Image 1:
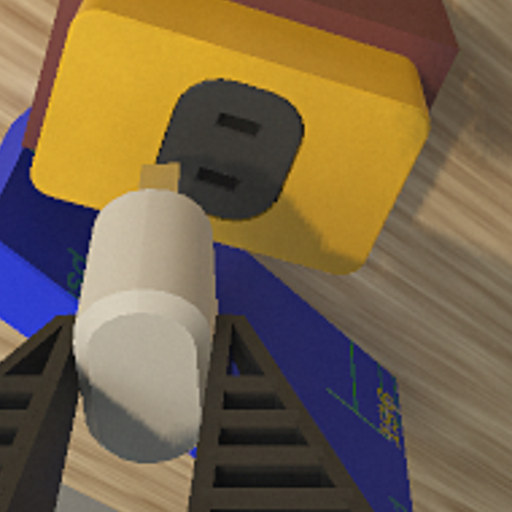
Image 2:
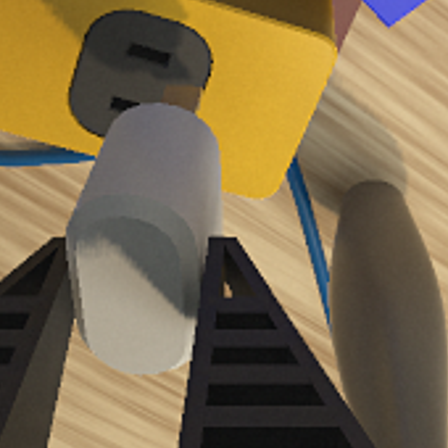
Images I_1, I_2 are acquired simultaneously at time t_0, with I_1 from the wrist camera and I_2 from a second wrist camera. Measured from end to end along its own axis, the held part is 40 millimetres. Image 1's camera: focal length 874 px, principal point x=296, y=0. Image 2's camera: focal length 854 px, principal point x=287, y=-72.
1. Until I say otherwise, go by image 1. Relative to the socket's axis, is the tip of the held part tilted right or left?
left
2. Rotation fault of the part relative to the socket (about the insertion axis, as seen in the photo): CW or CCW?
CCW
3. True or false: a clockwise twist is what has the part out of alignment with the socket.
False
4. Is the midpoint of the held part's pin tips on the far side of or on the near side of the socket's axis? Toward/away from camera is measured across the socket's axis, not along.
far side
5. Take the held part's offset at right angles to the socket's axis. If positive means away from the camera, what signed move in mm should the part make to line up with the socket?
-2 mm
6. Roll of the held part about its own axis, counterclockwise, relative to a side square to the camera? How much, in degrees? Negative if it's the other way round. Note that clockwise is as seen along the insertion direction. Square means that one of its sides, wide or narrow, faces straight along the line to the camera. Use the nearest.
8
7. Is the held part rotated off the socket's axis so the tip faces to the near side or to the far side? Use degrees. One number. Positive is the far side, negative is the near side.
0
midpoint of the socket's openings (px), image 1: x=228, y=153
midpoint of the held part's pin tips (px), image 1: x=163, y=196
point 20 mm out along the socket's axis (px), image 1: x=219, y=225
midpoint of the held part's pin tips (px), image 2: x=186, y=118
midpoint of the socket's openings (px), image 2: x=139, y=82
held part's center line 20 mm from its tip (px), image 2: x=162, y=197
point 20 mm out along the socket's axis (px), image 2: x=120, y=152
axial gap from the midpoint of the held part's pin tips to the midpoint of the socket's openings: 12 mm
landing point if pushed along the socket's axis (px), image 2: x=193, y=79
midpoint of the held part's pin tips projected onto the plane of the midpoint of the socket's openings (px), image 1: x=172, y=155
